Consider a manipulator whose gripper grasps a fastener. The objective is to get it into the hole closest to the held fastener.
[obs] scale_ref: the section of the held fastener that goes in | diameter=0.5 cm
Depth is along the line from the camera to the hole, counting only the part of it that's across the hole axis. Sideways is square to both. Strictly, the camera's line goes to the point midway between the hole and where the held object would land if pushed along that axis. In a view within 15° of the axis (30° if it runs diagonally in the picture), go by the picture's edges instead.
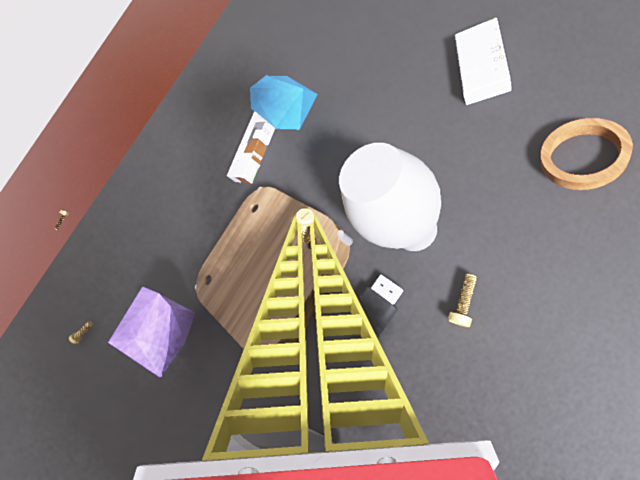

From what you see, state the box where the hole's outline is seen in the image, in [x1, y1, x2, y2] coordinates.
[306, 237, 315, 248]

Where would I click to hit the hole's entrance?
x=310, y=242

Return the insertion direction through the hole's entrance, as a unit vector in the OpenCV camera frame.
[0.50, 0.35, 0.79]

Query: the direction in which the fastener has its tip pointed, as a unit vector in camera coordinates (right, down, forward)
[0.00, 0.55, 0.83]

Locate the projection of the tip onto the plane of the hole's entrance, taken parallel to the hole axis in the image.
x=310, y=242

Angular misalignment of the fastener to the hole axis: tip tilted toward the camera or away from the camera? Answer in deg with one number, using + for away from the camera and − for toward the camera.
18.0

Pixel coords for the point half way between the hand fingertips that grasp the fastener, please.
x=305, y=218

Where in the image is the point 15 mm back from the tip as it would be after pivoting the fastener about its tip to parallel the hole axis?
x=291, y=230

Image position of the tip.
x=306, y=239

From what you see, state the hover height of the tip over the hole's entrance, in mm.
5 mm

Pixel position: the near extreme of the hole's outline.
x=314, y=245

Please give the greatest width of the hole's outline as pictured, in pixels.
11 px

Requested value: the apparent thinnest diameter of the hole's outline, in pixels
9 px

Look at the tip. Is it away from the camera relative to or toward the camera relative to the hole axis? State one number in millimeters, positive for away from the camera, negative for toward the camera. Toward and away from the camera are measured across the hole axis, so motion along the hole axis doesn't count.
0

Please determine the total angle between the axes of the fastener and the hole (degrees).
31.7°

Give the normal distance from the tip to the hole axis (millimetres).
0 mm
